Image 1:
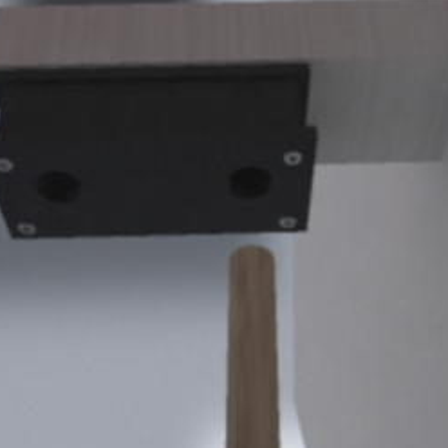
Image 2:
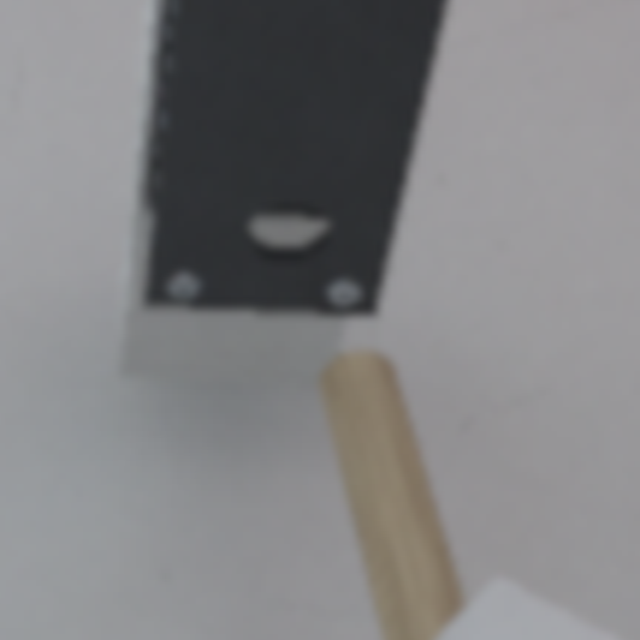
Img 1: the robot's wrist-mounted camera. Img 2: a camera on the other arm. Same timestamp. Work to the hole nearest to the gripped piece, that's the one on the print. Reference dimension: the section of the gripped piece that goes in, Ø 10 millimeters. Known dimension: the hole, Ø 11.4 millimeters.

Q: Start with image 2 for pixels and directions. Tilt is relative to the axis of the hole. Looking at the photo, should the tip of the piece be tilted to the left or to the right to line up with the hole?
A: To the right.
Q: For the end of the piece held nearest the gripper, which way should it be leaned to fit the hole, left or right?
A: left
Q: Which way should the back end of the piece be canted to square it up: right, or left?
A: It should be canted left.
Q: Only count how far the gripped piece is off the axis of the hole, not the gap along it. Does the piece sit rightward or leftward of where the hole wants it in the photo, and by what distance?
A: Rightward, 7.0 mm
